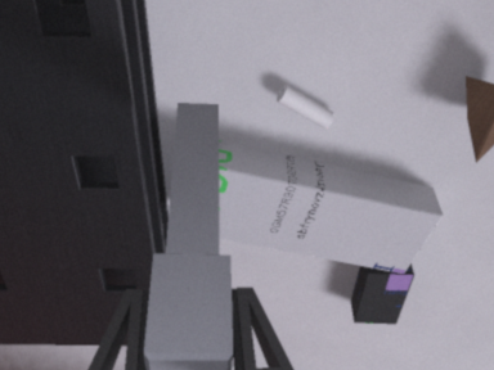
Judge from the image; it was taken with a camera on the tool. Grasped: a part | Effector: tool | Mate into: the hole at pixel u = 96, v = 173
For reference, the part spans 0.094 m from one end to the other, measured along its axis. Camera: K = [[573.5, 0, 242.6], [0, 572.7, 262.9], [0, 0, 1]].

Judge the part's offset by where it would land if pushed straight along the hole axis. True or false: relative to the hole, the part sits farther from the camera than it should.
False

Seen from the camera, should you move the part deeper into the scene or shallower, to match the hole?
Deeper

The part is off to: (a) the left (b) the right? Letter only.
b

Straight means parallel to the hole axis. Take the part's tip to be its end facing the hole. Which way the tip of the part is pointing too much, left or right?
It points too much to the left.

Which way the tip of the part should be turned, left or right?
It should be turned to the right.

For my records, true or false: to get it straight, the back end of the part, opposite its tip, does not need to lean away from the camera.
True

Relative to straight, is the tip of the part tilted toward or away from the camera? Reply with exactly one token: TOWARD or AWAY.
TOWARD

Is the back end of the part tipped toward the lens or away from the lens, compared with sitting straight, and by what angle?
Away from the lens, 2.2°
